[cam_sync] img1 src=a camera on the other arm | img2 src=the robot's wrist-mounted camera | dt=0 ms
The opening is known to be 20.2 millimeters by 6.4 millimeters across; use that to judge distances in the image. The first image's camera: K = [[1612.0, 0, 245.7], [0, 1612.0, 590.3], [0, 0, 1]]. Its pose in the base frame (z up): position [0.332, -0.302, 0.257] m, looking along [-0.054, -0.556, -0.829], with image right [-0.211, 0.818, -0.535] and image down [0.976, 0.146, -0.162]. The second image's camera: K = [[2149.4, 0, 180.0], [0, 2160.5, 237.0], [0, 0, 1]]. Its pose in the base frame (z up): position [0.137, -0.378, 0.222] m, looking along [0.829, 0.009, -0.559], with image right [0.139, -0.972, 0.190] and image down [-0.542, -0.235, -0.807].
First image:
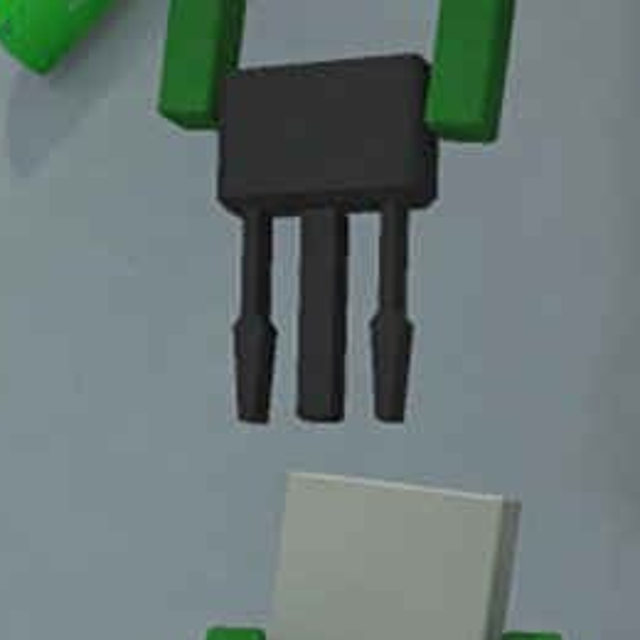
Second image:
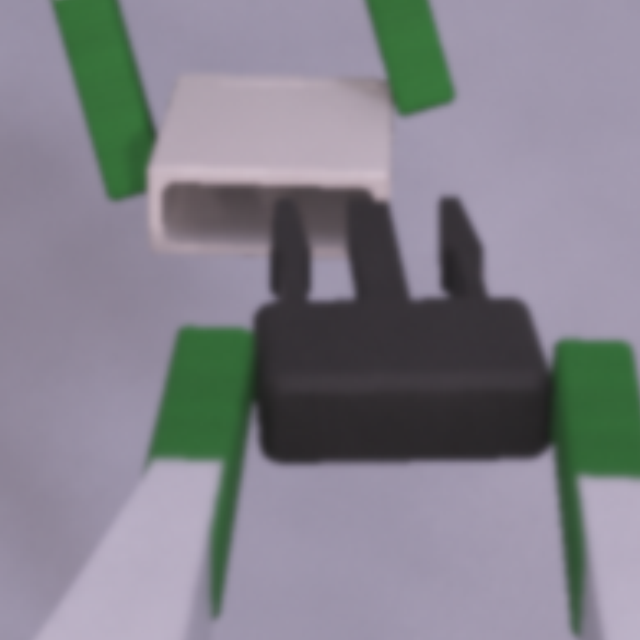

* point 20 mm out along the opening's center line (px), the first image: (431, 290)
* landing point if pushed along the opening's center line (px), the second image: (368, 198)

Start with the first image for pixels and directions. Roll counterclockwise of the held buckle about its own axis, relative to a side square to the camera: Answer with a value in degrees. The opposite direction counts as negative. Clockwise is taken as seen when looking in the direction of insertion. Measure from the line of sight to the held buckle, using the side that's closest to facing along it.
-19
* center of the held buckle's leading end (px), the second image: (366, 221)
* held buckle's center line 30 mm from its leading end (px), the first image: (327, 132)
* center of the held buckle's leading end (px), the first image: (320, 421)

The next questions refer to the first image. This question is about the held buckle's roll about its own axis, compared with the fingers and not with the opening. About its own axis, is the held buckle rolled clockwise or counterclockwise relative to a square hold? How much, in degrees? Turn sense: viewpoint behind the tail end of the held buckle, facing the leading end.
0 deg
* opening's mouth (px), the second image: (267, 215)

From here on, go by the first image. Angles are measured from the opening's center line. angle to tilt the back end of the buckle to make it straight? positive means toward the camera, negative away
+3°

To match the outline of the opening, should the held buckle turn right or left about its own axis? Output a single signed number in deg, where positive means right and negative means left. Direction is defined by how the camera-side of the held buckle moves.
0
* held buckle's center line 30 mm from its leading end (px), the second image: (399, 382)

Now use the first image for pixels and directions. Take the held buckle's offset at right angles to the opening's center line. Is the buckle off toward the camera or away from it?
away

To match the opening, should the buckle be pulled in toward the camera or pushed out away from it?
Pulled in
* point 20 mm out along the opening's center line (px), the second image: (251, 308)
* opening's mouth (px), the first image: (405, 484)
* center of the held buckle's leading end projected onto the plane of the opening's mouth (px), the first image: (313, 473)
